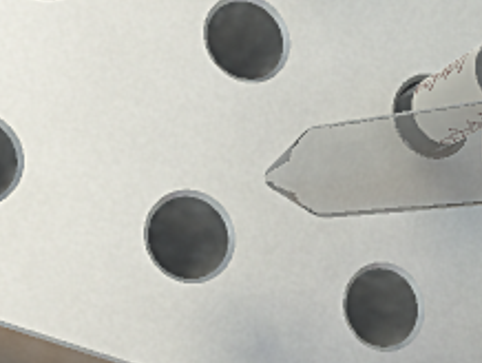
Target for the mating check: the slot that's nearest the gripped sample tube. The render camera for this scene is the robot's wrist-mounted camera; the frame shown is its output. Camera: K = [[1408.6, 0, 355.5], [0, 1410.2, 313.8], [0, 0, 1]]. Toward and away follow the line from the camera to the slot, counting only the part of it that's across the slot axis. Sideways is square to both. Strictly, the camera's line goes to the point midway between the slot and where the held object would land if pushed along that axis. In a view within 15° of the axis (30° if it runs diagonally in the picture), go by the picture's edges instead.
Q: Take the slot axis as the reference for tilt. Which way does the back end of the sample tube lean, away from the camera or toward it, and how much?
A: Away from the camera, 11 degrees.
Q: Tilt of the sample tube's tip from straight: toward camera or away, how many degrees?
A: Toward, 11°
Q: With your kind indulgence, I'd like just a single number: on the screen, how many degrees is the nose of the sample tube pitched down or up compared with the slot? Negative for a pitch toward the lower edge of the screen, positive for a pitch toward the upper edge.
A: +15°
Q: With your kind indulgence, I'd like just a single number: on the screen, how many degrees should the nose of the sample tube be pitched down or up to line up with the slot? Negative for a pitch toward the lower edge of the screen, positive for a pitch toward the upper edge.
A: -15°
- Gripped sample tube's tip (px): (273, 177)
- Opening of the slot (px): (190, 236)
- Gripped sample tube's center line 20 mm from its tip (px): (387, 164)
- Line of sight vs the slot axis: 20°
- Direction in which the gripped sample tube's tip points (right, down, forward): [-0.66, 0.00, 0.75]
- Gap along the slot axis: 33.5 mm
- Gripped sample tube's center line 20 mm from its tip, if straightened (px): (340, 136)
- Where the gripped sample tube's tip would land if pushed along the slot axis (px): (189, 230)
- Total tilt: 19°
